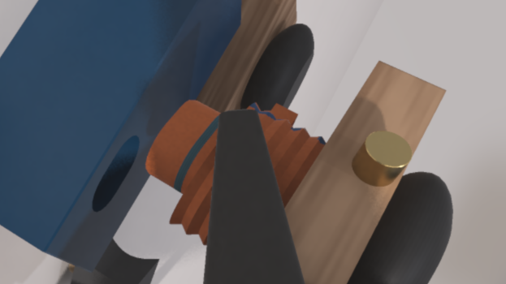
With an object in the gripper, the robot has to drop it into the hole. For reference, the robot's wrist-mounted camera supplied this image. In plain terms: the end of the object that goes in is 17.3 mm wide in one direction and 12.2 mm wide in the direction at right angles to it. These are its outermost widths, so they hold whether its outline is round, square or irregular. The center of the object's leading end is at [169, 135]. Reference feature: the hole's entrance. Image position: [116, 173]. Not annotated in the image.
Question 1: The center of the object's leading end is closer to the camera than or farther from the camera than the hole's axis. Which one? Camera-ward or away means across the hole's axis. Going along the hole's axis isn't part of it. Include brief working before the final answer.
Tip at [169, 135], hole at [116, 173]
Gap along the axis ≈ 6.9 mm
Pushed straight in, it lands at [139, 120]
Its miss has a component of 4.7 px closer to the camera
Scale that way ≈ 1.63 px/mm
Offset = 4.7 / 1.63 = 2.9 mm
Answer: closer

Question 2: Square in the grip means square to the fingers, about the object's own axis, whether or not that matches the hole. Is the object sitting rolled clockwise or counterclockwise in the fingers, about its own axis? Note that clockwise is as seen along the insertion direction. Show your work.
Across its tip, its midline runs from [145, 163] to [192, 109]
Square in the fingers, that would run from [146, 170] to [192, 100]
So it's rolled about 21° clockwise
Answer: clockwise

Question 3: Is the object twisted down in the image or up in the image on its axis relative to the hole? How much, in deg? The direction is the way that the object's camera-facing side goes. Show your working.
Across its tip, its midline runs from [145, 163] to [192, 109]
Matched to the hole, that would run from [146, 170] to [192, 100]
So it's rolled about 21° up in the image
Answer: 21 degrees up

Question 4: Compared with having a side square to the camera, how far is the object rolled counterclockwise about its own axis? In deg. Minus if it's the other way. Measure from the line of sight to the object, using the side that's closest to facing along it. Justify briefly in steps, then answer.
Across its tip, its midline runs from [145, 163] to [192, 109]
Square to the camera, that would run from [148, 172] to [191, 97]
So it's rolled about 35° clockwise
Answer: -35

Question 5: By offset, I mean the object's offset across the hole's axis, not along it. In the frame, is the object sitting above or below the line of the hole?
Above
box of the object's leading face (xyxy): [145, 100, 192, 169]
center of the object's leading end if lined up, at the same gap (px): [145, 189]
